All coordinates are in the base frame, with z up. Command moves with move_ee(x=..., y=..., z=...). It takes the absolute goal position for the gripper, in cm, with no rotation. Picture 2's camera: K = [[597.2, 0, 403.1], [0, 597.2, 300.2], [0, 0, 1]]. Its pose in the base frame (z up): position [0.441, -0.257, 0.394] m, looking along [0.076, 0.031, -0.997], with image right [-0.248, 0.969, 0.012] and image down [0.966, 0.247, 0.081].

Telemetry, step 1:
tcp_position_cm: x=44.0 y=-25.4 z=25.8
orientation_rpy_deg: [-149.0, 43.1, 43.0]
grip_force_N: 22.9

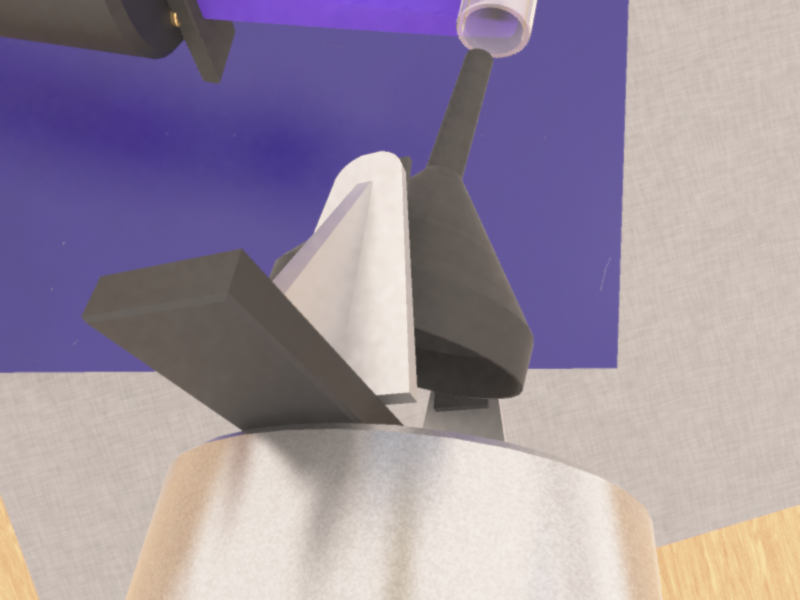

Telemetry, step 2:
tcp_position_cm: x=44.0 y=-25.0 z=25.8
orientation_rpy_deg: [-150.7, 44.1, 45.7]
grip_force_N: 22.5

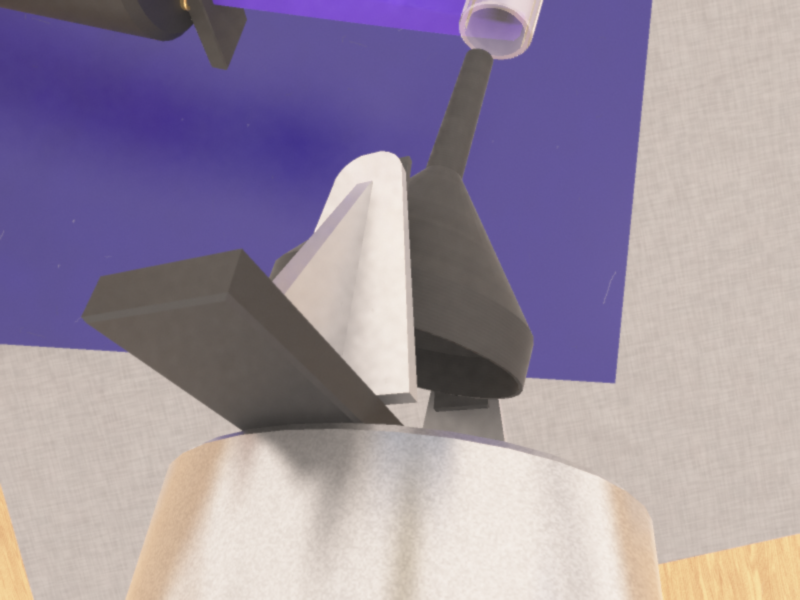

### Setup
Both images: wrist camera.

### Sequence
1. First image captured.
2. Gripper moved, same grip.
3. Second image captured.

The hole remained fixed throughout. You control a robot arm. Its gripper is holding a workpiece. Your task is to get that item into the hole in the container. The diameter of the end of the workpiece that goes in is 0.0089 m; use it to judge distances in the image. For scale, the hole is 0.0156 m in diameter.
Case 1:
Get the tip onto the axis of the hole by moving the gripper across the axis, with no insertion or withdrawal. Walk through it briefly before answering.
Now at x=44.0 y=-25.0 z=25.8
Move by x=0.0 y=0.2 z=0.1
x: 44.0 + 0.0 = 44.0
y: -25.0 + 0.2 = -24.8
z: 25.8 + 0.1 = 25.9
Answer: move_ee(x=44.0, y=-24.8, z=25.9)

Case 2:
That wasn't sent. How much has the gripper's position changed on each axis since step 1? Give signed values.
x=0.0 y=0.4 z=0.0
